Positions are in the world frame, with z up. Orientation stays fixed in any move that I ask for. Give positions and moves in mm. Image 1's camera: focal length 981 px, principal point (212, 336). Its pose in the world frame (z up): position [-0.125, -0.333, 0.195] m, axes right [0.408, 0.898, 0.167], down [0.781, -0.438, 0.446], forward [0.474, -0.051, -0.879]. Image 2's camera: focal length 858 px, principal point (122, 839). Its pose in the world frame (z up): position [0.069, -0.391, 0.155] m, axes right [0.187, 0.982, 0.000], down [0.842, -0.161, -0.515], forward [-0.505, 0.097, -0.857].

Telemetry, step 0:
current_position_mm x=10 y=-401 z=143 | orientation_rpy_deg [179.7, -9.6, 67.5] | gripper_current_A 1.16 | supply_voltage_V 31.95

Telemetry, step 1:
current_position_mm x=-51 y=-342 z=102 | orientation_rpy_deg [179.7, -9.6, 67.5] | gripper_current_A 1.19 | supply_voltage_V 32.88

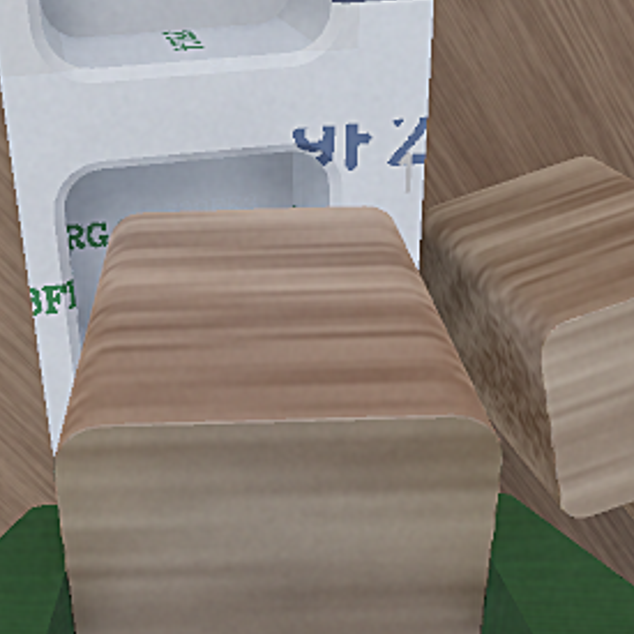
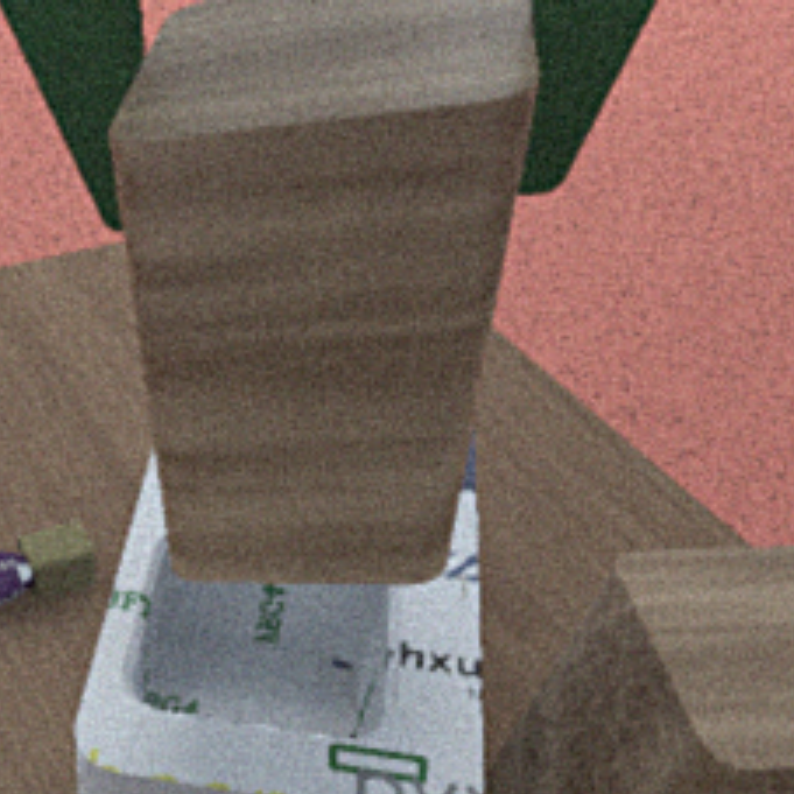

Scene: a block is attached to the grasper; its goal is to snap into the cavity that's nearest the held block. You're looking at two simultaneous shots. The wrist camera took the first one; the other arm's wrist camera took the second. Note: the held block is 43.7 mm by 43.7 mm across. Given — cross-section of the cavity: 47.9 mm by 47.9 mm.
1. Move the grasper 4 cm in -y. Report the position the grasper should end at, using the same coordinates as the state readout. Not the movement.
x=-51 y=-382 z=102
